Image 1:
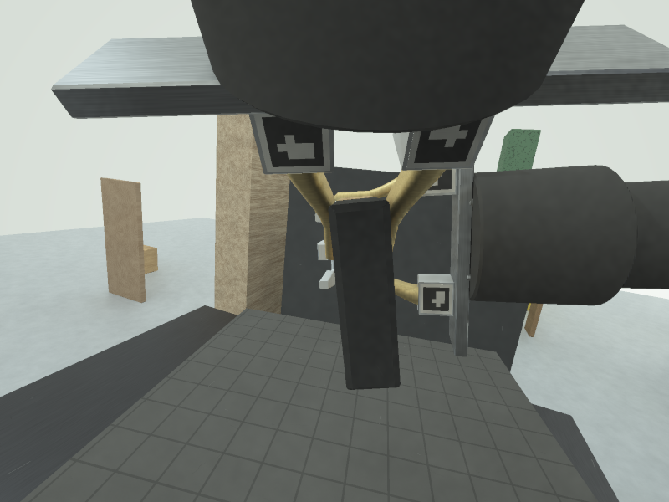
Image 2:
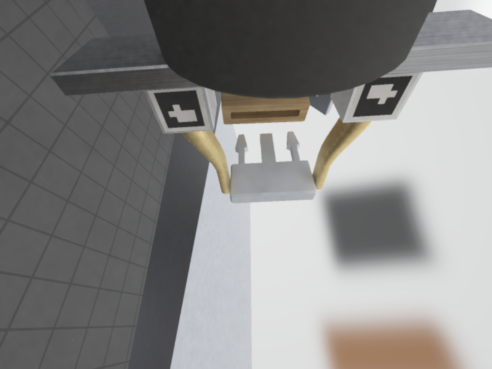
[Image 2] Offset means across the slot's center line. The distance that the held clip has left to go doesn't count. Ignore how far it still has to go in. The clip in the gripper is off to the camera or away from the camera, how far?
Away from the camera, 15.8 mm.
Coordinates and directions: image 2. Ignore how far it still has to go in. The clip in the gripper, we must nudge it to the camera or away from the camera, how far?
To the camera, 15.8 mm.
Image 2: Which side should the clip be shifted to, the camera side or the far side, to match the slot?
The camera side, 15.8 mm.
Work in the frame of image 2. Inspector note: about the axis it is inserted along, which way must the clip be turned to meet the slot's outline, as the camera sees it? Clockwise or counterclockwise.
clockwise
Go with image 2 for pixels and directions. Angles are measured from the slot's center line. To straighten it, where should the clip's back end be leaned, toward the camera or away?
It should be leaned away from the camera.
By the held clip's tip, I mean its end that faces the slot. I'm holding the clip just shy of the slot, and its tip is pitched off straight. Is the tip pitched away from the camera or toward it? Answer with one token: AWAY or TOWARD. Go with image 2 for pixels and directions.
AWAY
